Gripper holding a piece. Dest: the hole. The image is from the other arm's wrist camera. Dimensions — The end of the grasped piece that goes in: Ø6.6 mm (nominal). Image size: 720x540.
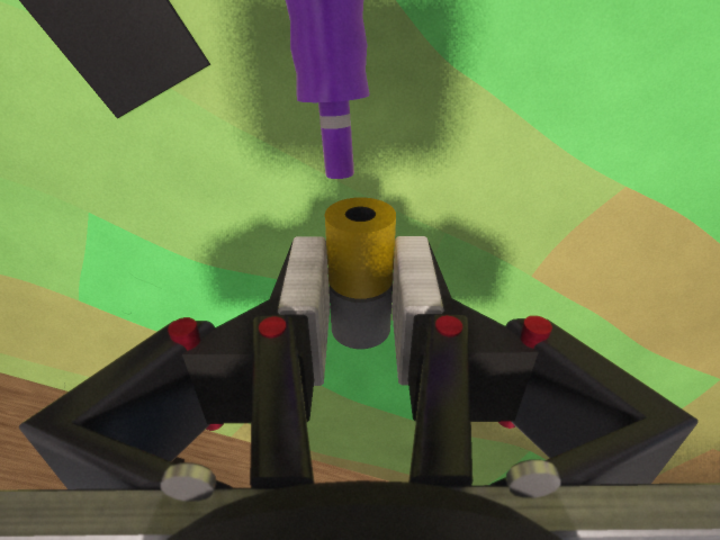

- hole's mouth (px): [360, 213]
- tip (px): [340, 175]
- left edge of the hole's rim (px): [345, 214]
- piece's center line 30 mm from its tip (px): [327, 28]
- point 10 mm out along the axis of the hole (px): [360, 172]
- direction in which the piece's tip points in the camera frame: [0.06, 0.89, 0.45]
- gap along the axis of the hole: 5.6 mm
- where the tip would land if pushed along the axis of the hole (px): [340, 196]
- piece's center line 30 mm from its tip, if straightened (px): [335, 29]
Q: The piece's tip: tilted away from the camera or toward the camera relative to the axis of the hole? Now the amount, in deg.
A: toward, 9 degrees
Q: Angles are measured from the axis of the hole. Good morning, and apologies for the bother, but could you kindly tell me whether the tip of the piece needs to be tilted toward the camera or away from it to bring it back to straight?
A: Away
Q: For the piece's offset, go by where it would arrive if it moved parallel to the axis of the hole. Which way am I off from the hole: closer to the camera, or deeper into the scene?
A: Deeper into the scene.
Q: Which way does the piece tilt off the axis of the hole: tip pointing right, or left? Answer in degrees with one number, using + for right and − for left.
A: 3
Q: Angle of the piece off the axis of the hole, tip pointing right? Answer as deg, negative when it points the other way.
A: 3
